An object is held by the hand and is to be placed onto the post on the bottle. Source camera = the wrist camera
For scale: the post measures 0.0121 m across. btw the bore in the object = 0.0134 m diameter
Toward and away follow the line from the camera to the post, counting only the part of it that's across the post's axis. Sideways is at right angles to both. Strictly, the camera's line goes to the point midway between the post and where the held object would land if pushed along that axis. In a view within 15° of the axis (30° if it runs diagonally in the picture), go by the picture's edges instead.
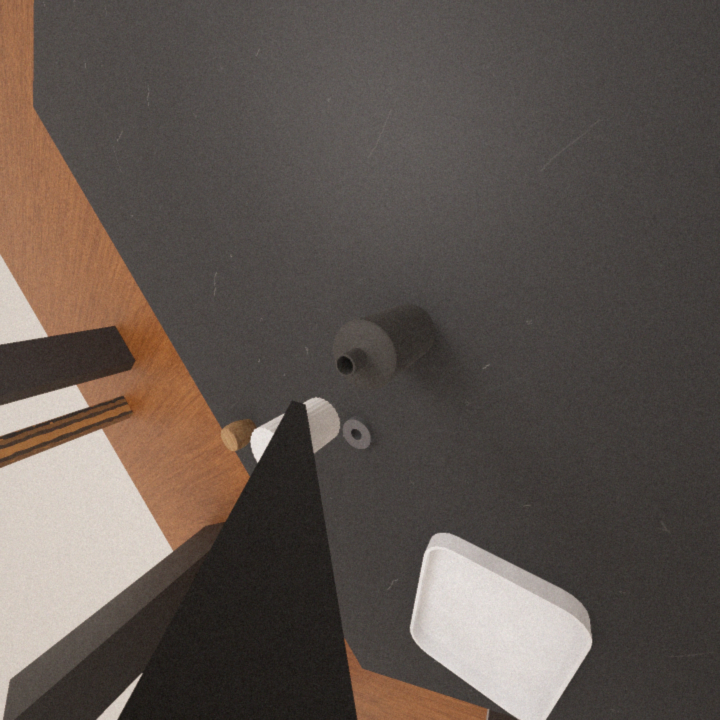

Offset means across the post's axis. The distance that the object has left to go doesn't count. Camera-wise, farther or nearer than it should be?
Nearer
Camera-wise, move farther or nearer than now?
Farther
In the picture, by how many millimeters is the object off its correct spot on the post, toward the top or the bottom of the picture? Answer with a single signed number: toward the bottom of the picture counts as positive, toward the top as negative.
+14.5 mm
